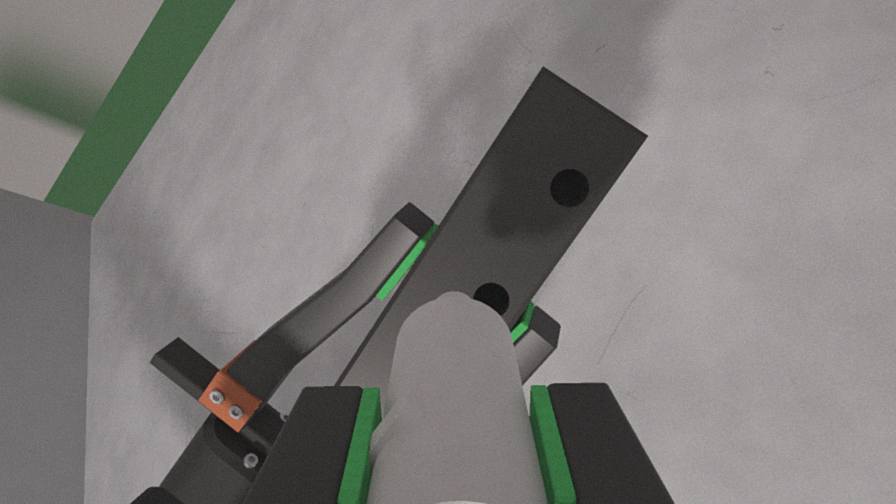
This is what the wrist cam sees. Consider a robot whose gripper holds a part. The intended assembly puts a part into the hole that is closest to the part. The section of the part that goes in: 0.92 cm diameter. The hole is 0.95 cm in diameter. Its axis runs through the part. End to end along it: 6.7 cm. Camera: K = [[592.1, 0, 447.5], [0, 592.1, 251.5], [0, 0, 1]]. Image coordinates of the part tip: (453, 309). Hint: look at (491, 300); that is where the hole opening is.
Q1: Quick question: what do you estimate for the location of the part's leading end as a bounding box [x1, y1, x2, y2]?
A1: [433, 291, 473, 327]

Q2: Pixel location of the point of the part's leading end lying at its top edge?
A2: (453, 291)

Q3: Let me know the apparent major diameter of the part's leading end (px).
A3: 40

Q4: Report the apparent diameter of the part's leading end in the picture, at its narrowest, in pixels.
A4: 36

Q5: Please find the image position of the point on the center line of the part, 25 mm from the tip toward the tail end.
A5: (454, 372)

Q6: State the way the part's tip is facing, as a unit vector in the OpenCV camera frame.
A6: [0.00, -0.36, 0.93]

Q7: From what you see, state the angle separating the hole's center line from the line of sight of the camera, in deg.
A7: 14

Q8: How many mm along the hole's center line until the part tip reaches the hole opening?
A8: Hard to tell from nearly end-on: about 15 to 31 mm. A side view would help.

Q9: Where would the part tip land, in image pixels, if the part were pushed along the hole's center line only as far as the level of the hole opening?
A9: (464, 286)

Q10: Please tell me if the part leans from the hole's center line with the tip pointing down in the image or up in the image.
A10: Up

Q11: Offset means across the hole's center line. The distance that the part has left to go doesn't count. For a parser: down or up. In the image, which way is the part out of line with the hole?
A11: up

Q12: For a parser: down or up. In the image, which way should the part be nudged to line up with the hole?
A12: down

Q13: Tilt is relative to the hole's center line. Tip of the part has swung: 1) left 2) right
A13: 1

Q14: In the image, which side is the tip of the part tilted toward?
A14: Left
